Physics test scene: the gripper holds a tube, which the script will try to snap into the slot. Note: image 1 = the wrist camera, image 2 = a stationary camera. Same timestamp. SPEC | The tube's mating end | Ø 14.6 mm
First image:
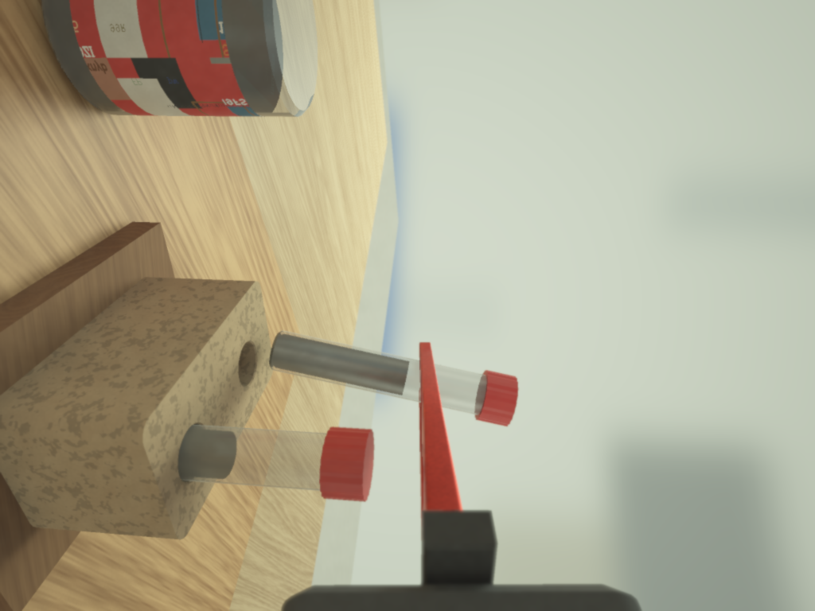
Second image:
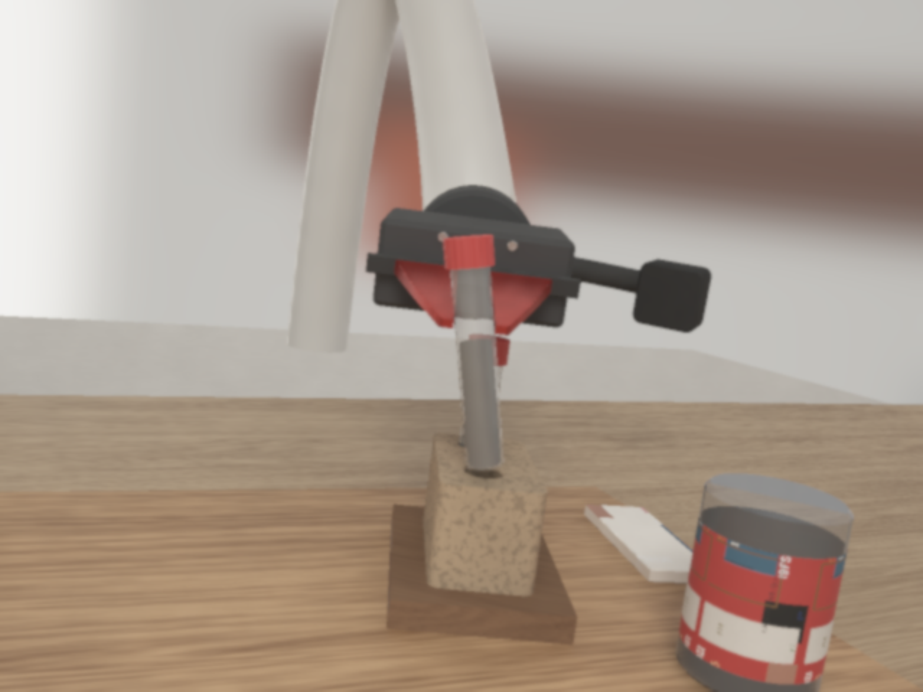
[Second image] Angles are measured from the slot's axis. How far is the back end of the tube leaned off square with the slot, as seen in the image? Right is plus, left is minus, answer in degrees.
-11.5°
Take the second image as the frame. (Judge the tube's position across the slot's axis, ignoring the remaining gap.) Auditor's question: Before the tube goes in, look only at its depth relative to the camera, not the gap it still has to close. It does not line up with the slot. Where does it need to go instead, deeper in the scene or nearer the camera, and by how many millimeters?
Deeper in the scene, 10.8 mm
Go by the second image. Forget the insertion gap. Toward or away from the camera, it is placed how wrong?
Too much toward the camera
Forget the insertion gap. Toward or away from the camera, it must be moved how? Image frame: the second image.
Away from the camera
